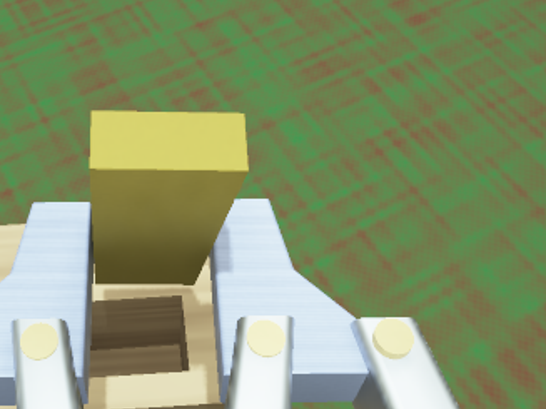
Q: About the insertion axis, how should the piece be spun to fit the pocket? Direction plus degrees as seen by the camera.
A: CCW 3.2°
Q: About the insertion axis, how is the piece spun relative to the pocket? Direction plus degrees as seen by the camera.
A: CW 3.2°
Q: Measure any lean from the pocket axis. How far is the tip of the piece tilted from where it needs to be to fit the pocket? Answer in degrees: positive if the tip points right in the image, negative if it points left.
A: -2.7°
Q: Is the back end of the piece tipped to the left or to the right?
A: right
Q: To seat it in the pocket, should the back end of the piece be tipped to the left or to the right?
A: left
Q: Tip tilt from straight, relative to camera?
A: 13.3° away from the camera.
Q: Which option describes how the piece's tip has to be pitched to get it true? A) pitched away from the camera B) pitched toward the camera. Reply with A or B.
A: B
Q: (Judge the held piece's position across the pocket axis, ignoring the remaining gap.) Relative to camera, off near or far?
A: Far
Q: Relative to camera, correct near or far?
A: Near
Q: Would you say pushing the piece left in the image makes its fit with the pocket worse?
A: No
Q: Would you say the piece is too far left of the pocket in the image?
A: No
